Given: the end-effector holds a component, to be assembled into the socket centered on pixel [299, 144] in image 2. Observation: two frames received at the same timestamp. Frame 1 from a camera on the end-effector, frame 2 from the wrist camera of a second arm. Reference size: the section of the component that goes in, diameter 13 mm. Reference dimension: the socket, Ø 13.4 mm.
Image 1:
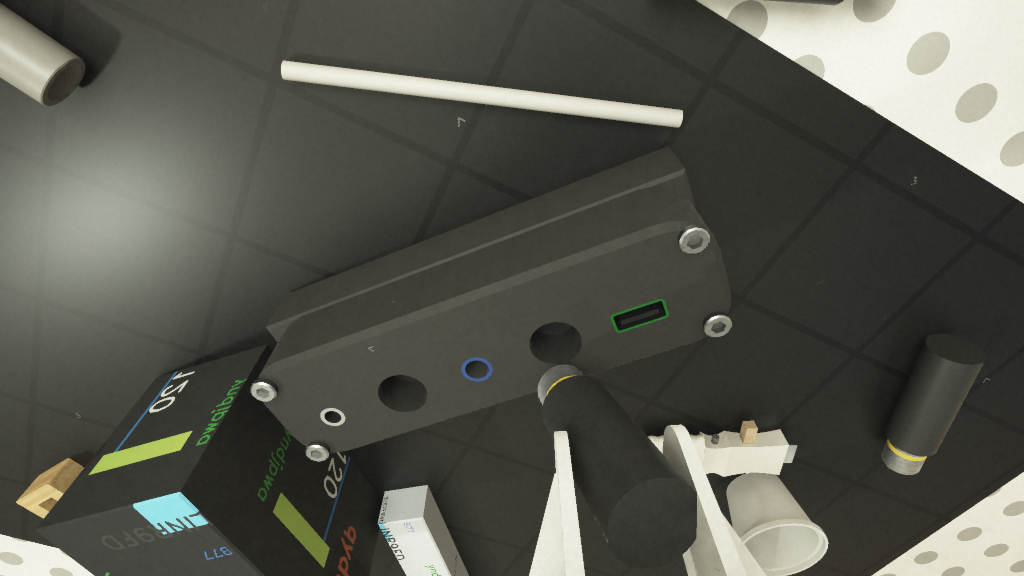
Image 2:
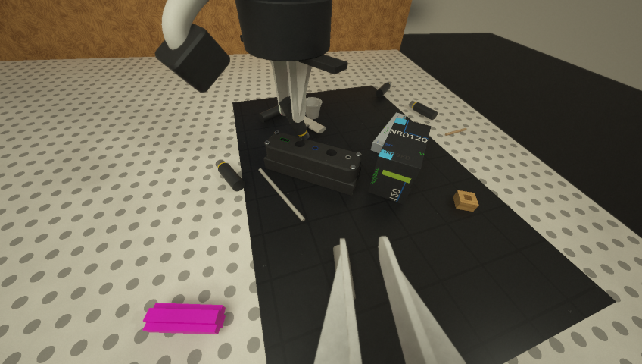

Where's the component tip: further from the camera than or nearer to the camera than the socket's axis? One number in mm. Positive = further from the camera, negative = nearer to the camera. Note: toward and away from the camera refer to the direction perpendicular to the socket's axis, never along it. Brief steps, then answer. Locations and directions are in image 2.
Image 2: tip at (304, 137), socket at (299, 144)
Image 1: tip at (561, 387), socket at (555, 343)
Let g be the gap along the axis, d the offset away from image 2's camera, and s the offset to the right in image 2
s ≈ 6.9 mm
In image 2 it looks 8.6 mm out along the axis: 0.8 g + 0.6 d - 0.01 s = 8.6
In image 1 it looks 0.2 mm across the axis (right is positive): 0.67 d - 0.75 s = 0.2
Solving: g = 4.8 mm, d = 8.0 mm
So: +8.0
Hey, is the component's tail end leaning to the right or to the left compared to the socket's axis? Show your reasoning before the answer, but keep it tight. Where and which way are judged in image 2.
Tip at (304, 137)
50 mm back along its center line: (288, 105)
If it were straight, that would be at (303, 100)
The difference has a component of 15.8 px to the left
At about 0.88 px/mm, that's 15.8 / 0.88 = 18.0 mm
Its tail end leans asin(18.0 / 50) = 21° that way, so its tip points to the right
So: Left
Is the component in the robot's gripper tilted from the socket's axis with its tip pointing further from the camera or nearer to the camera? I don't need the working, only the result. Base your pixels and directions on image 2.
Further
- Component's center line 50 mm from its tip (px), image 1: (641, 503)
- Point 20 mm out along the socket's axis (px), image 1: (562, 398)
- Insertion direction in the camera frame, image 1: [0.00, -0.53, 0.85]
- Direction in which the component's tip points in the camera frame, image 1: [-0.19, -0.23, 0.96]
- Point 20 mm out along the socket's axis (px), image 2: (299, 130)
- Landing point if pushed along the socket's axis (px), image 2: (304, 140)
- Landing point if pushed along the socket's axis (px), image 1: (560, 374)
